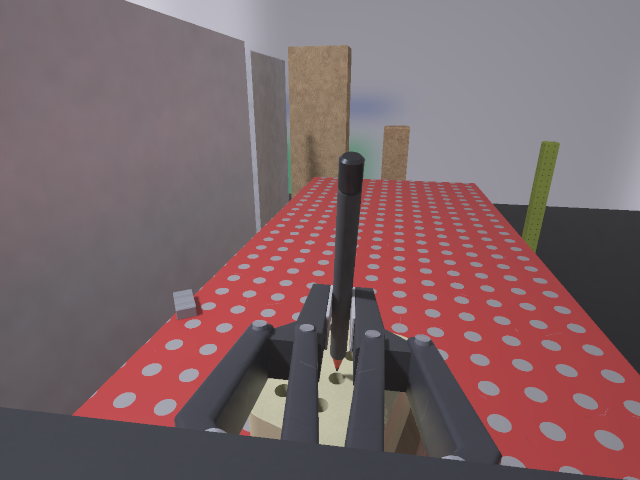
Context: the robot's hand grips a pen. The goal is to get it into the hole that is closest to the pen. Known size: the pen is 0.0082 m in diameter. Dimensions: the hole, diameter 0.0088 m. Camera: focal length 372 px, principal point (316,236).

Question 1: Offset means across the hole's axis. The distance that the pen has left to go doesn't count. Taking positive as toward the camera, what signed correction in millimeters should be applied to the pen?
+2.3 mm
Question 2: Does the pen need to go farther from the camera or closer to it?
Closer to the camera, by 2.3 mm.
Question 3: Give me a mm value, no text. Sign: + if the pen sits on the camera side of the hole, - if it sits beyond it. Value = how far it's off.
-2.3
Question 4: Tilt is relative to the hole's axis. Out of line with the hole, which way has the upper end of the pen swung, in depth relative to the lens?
Toward the lens
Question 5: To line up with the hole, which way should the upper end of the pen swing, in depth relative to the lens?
Away from the lens
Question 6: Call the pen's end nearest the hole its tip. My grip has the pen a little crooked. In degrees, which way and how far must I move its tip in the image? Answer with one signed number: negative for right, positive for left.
-2°
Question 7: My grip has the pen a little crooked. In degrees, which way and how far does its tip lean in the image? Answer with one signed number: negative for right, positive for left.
2°
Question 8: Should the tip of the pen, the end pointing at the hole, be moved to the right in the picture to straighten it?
Yes
